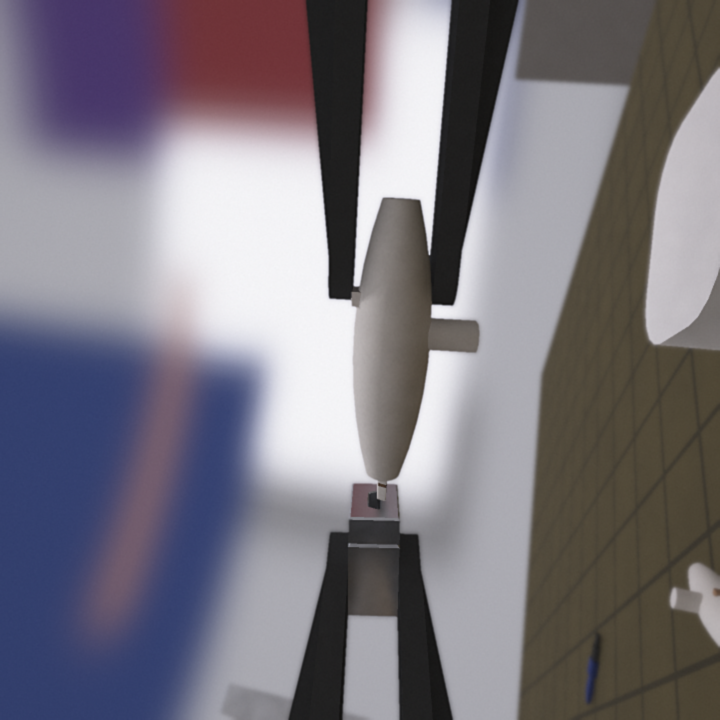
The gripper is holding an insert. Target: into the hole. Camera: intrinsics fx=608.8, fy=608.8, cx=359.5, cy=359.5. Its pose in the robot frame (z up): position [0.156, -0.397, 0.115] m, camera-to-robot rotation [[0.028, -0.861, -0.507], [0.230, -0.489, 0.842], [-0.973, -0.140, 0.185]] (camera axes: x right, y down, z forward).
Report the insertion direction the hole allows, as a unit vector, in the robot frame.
[-0.96, -0.25, -0.08]

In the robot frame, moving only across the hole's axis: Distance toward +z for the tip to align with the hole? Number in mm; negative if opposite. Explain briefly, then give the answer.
Move to the right ≈ -1.4 mm, along [0.03, 0.19, -0.98]
Move further from the camera ≈ 0.0 mm, along [-0.26, 0.95, 0.18]
z: -1.4 × -0.98 + 0.0 × 0.18 = 1.4 mm
Answer: 1.4

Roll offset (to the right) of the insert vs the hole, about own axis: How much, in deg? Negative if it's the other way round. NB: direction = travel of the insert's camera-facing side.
0

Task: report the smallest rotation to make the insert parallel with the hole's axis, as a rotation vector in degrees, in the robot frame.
[1, -3, 2]

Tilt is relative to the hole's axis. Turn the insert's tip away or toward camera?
toward
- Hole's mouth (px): [374, 499]
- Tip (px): [381, 492]
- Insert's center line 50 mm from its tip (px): [397, 259]
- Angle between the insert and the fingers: 0°
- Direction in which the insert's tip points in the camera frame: [-0.05, 0.95, 0.30]
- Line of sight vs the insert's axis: 60°
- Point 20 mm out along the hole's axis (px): [376, 412]
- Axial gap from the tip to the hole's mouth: 1.7 mm
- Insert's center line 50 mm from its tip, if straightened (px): [385, 258]
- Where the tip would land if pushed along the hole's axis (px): [381, 499]
